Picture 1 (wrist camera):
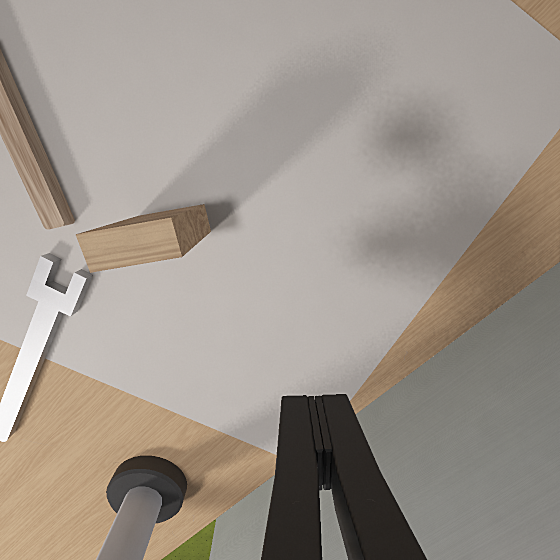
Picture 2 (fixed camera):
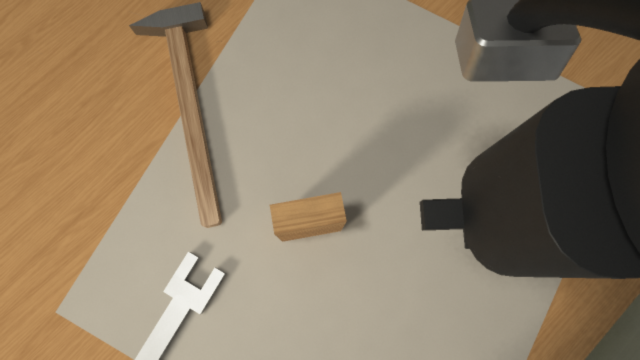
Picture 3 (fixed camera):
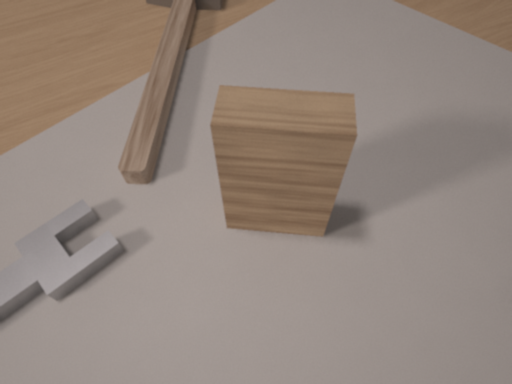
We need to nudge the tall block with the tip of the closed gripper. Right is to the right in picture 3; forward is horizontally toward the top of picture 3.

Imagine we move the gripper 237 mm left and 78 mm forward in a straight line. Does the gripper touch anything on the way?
No.
